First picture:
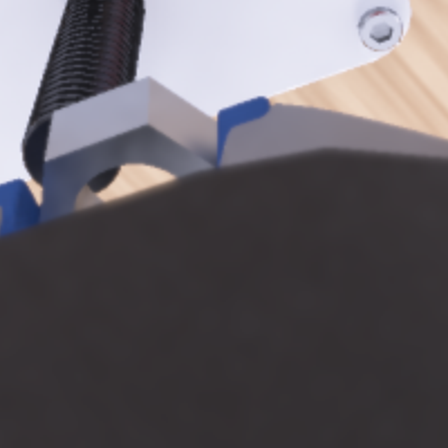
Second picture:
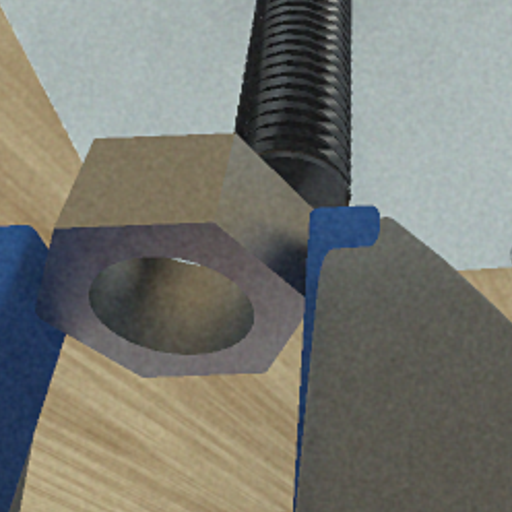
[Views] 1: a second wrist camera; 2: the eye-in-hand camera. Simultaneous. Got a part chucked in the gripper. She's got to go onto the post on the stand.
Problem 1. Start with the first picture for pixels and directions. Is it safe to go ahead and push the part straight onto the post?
No. Tilt the part's tail end 3° to the left, pivoting on its leading end. Move the part 7.3 mm to the left and 2.8 mm further from the camera. Then push it straight on.
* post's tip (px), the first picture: (71,157)
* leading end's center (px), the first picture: (137,162)
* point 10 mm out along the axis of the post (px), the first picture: (60,206)
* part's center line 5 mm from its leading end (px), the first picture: (136,188)
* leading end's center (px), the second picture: (197,219)
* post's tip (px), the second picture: (288,200)
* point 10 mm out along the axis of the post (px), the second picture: (281,283)
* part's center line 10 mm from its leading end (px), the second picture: (174,308)
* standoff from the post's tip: 3.3 mm
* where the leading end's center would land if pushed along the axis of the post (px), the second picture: (202,193)
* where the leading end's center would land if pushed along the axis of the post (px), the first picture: (139,147)
